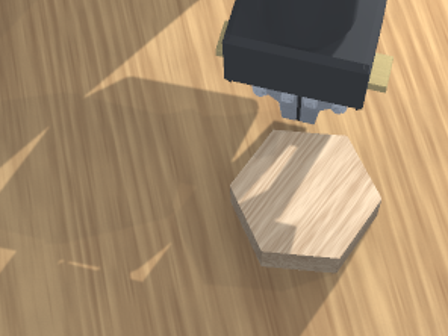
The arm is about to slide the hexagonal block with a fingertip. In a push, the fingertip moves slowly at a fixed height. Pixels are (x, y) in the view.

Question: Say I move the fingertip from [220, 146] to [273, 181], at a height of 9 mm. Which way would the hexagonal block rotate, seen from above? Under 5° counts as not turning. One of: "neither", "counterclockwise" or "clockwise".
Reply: neither
